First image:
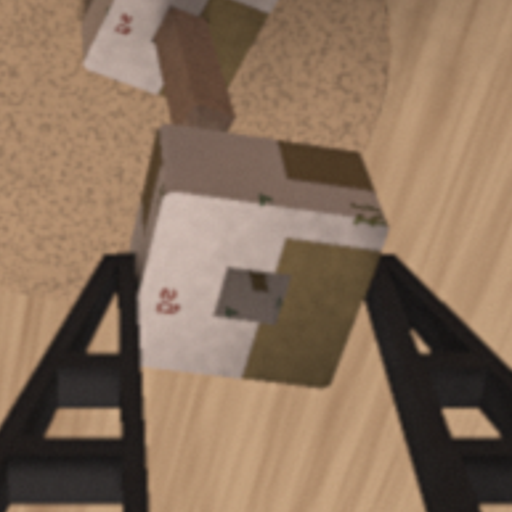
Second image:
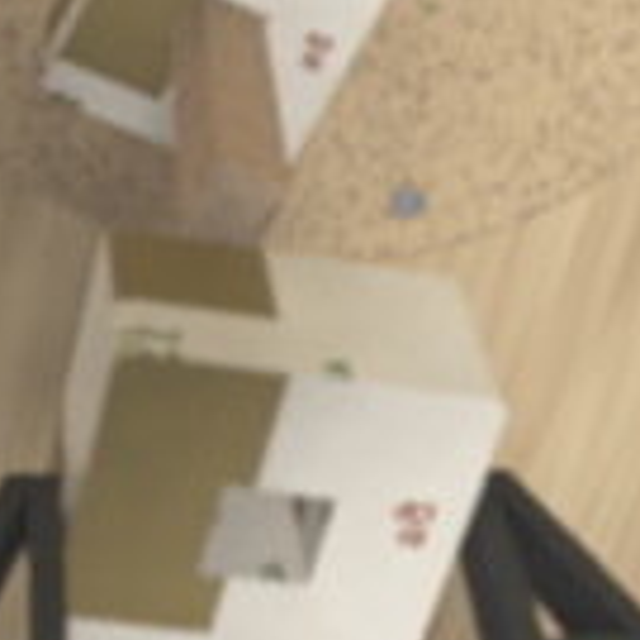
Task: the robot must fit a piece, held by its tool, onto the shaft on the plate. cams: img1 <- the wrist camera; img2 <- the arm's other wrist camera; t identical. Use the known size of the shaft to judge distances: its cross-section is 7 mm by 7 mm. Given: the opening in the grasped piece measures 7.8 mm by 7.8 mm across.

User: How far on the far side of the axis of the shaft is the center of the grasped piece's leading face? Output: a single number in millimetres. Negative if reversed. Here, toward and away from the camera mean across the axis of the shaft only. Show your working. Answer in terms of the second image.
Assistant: The second image: leading end at [244, 404], shaft at [237, 213]
The first image: leading end at [237, 220], shaft at [206, 132]
Let g be the gap along the axis, d the offset away from the second image's camera, and s the offset to the right in the second image
s ≈ -0.9 mm
In the second image it looks 13.8 mm out along the axis: 0.51 g + 0.86 d = 13.8
In the first image it looks 12.1 mm out along the axis: 0.54 g - 0.84 d - 0.09 s = 12.1
Solving: g = 24.6 mm, d = 1.5 mm
Final answer: 1.5
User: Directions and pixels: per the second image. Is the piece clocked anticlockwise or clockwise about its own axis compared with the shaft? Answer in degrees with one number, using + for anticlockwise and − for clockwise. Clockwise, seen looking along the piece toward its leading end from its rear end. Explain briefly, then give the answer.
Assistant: Across its leading end, its midline runs from [67, 380] to [414, 426]
Matched to the shaft, that would run from [81, 344] to [397, 460]
So it's rolled about 14° anticlockwise
Final answer: 14
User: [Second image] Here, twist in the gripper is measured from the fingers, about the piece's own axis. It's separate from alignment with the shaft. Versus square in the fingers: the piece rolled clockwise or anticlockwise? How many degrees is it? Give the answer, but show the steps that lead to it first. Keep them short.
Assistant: Across its leading end, its midline runs from [67, 380] to [414, 426]
Square in the fingers, that would run from [64, 405] to [420, 402]
So it's rolled about 10° clockwise
Final answer: 10° clockwise
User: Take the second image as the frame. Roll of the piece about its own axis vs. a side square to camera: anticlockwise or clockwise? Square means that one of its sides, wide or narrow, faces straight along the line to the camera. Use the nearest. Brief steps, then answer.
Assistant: Across its leading end, its midline runs from [67, 380] to [414, 426]
Square to the camera, that would run from [67, 436] to [421, 370]
So it's rolled about 22° clockwise
Final answer: Clockwise
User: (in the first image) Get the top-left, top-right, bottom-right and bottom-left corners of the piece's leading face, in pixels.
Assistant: [158, 121], [364, 151], [309, 310], [120, 285]
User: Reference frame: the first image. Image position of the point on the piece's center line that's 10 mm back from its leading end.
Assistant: [246, 268]
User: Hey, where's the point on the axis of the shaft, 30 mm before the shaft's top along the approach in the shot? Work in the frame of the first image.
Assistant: [238, 256]
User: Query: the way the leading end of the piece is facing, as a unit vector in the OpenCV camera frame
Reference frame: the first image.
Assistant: [0.00, -0.50, 0.87]
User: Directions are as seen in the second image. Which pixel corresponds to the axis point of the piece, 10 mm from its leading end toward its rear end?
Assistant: [259, 489]
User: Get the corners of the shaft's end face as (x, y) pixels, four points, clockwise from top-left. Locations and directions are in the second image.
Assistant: [226, 183], [272, 202], [248, 243], [202, 224]
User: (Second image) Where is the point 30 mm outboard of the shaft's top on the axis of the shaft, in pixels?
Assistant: [260, 431]
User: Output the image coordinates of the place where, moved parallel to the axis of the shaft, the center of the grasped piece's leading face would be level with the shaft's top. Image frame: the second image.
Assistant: [227, 230]
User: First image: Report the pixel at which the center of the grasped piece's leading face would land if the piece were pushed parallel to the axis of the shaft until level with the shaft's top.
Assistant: [211, 123]
